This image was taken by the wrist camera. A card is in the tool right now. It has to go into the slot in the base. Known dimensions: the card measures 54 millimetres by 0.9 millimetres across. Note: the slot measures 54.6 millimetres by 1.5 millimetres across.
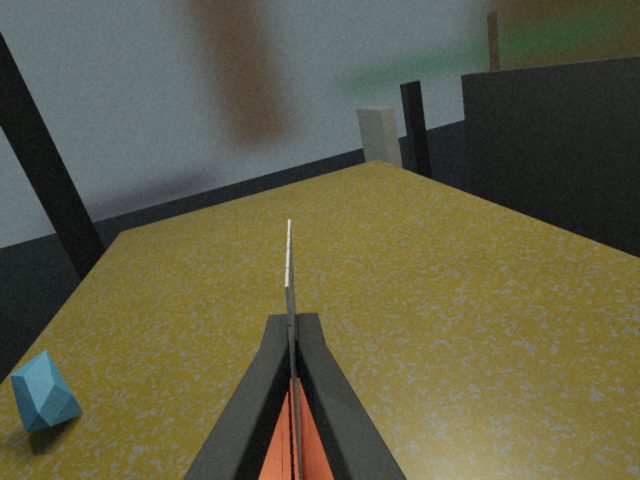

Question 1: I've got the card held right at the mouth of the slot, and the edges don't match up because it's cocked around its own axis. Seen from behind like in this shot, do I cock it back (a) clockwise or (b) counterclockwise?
b
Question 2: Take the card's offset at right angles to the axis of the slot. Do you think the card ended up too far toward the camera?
Yes
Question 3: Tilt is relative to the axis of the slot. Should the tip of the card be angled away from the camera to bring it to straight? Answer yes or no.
no
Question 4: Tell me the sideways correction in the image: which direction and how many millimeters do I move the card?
Left, 3.8 mm
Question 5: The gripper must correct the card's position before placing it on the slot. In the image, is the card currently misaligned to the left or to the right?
To the right
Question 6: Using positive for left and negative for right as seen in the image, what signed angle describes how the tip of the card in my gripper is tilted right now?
10°
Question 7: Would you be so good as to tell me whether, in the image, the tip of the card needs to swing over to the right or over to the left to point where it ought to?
It needs to swing 10° over to the right.
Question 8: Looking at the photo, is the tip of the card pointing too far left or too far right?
It's pointing too far left.
